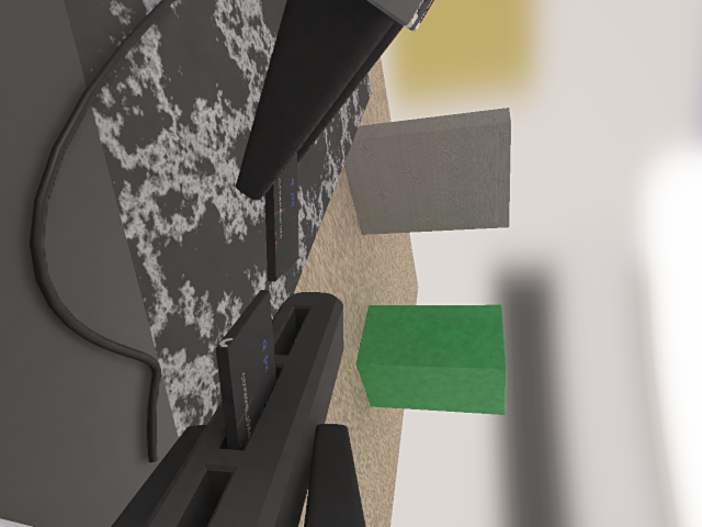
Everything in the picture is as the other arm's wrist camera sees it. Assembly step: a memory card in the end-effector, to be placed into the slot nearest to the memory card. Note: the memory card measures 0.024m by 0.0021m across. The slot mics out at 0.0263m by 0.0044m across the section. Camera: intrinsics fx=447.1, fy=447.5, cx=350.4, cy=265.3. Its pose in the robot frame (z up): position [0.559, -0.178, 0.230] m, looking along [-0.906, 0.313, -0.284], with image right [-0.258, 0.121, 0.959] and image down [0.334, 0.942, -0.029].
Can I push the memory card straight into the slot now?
Not yet. Swing the memory card's back end 2° to the left and 6° nearer to the camera, pivoting on its leading end. Move the memory card 1 mm to the right and 2 mm nearer to the camera. Then slide it straight in.
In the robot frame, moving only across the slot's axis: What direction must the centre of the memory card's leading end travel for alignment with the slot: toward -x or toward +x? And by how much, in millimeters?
+x, 2 mm
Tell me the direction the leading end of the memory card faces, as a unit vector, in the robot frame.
[0.12, 0.99, -0.11]
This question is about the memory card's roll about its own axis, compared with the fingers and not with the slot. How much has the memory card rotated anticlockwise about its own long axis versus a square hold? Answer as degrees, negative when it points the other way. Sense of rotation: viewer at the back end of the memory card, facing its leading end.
2
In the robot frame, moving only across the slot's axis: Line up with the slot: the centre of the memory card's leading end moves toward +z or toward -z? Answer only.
+z
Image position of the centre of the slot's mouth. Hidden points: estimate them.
(291, 327)
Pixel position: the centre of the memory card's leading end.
(284, 269)
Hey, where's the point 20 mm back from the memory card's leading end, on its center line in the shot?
(283, 191)
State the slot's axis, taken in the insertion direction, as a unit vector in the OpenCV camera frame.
[0.01, 0.94, 0.34]
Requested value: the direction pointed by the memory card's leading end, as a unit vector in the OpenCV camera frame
[-0.01, 0.97, 0.23]
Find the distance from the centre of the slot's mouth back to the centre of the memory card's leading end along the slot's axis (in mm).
16 mm
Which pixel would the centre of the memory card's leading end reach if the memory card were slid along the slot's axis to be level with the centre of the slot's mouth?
(288, 323)
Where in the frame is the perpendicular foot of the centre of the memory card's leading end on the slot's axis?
(288, 272)
